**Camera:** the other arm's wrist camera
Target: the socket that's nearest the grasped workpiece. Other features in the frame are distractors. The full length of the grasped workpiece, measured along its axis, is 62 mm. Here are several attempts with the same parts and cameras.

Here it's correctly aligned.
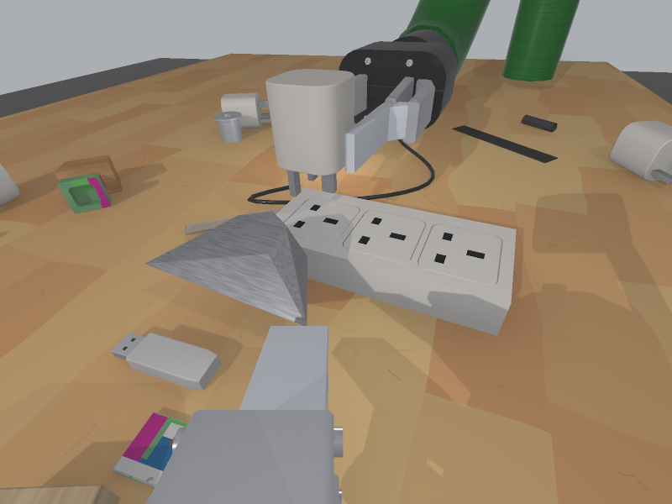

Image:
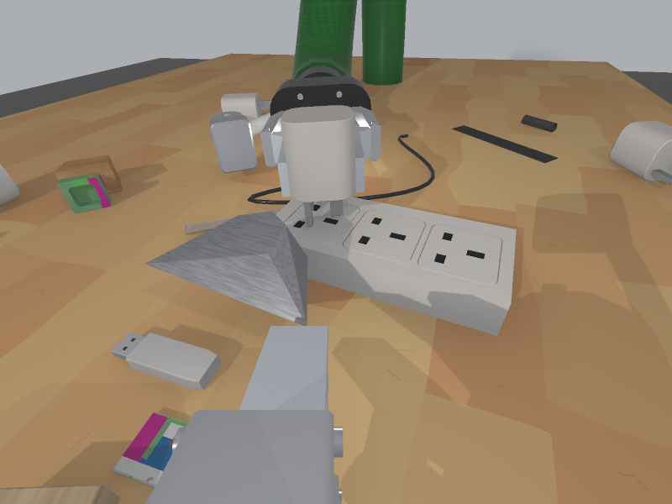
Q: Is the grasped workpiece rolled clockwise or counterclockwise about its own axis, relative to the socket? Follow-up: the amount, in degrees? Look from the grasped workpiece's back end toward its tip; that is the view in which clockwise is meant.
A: 27° counterclockwise
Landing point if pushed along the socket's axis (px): (325, 219)
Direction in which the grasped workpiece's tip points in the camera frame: [0.05, 0.82, 0.57]

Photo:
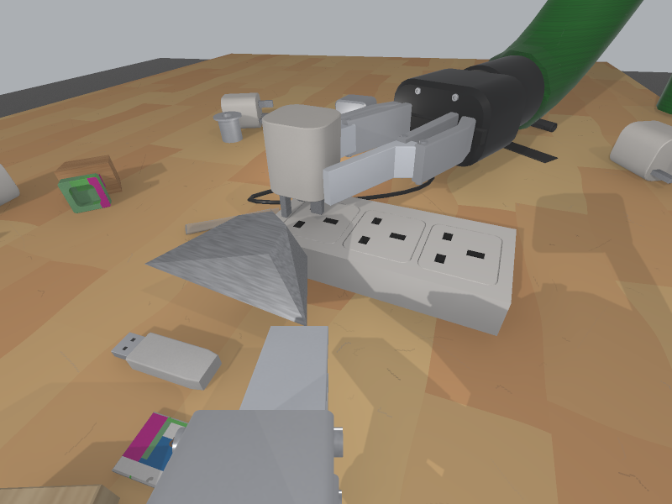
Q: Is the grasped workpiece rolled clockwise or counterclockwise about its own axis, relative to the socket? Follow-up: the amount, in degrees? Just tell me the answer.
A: 2° counterclockwise
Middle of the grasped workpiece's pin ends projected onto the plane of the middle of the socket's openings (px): (307, 210)
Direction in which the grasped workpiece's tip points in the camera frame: [-0.01, 0.77, 0.63]

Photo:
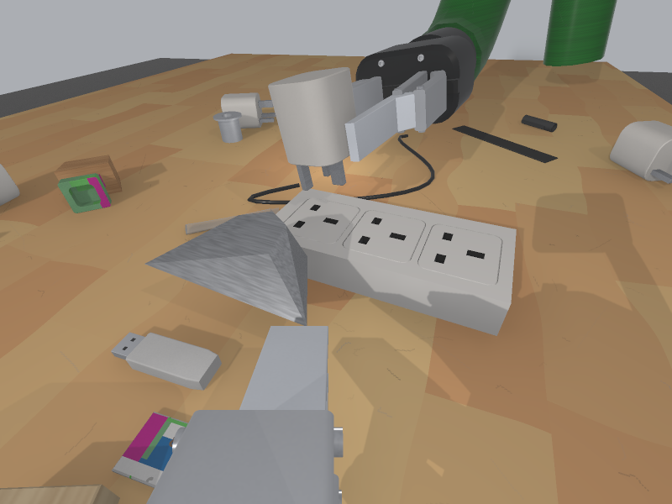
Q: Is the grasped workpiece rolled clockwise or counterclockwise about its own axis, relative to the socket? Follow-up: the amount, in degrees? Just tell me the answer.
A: 11° clockwise
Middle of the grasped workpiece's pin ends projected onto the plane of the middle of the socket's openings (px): (331, 209)
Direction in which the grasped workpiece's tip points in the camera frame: [0.18, 0.81, 0.55]

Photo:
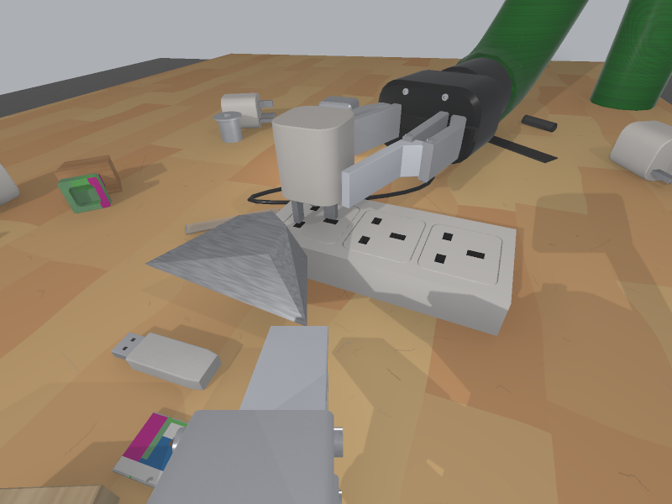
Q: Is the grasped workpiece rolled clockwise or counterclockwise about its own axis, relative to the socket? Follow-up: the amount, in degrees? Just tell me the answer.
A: 0°
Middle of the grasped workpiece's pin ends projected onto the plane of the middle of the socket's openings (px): (320, 218)
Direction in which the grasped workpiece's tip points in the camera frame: [0.03, 0.78, 0.62]

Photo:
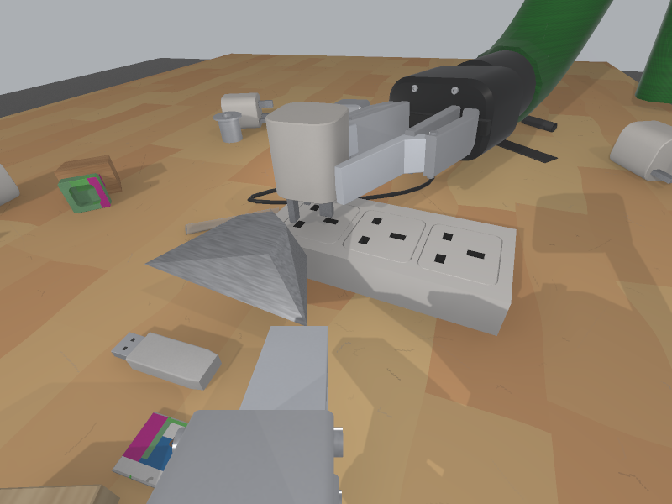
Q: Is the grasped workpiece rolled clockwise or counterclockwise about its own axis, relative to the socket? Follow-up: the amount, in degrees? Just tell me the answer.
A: 6° counterclockwise
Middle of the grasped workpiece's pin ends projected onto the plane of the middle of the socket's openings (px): (316, 220)
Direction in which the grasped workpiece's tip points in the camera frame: [0.03, 0.78, 0.62]

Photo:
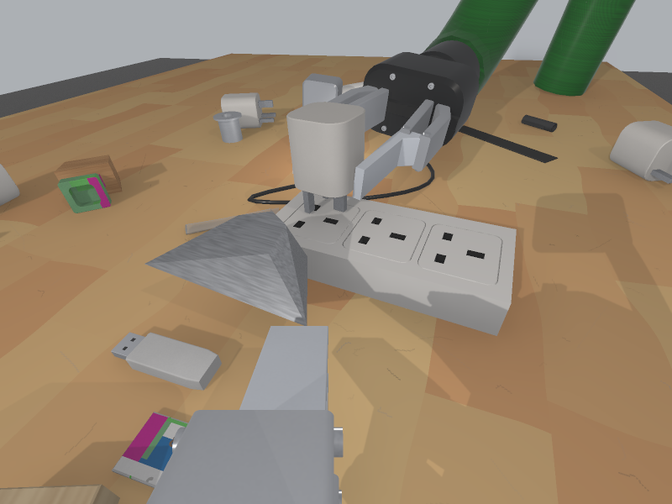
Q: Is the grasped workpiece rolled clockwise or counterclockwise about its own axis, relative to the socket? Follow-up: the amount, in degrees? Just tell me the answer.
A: 6° clockwise
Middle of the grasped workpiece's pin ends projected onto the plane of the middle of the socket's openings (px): (330, 208)
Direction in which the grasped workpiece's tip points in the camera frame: [0.03, 0.78, 0.62]

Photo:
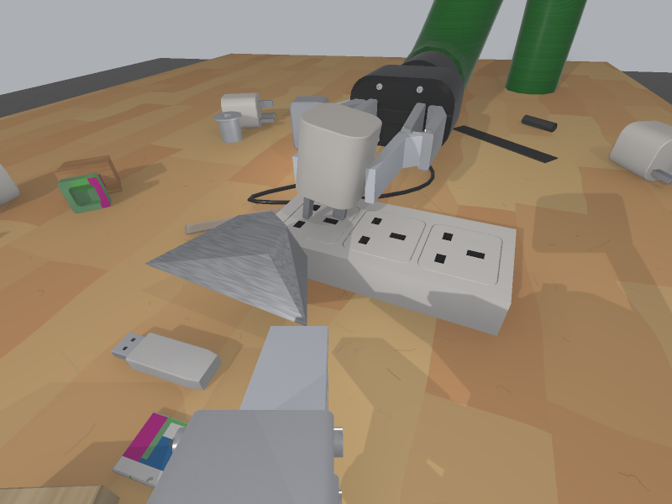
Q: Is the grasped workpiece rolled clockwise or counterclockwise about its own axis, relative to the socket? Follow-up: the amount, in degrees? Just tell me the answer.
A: 0°
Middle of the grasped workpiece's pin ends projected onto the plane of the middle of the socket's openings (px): (328, 216)
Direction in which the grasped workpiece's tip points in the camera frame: [-0.13, 0.73, 0.68]
